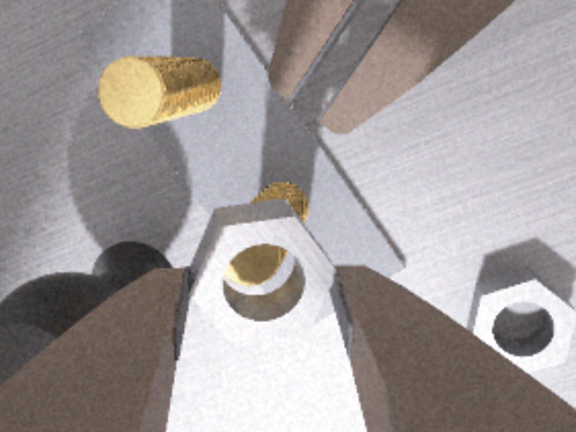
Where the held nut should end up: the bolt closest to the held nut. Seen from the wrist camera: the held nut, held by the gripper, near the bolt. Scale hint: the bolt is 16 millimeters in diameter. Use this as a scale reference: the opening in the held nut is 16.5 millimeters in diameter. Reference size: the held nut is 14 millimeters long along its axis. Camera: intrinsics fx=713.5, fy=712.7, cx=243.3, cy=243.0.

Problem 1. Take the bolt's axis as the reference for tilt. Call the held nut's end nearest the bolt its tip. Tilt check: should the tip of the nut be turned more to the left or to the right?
right

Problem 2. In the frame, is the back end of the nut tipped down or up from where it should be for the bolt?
down

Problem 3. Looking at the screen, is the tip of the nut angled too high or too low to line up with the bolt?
Too high

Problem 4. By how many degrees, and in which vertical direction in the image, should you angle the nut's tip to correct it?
4° down

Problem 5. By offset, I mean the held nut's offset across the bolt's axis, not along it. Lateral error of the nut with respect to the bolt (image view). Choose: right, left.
Right

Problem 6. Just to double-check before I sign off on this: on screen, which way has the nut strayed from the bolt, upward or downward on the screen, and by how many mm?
Upward, 1 mm

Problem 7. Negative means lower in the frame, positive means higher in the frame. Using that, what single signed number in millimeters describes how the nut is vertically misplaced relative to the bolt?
+1 mm

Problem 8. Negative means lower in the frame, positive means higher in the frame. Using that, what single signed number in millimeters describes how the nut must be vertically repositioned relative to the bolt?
-1 mm
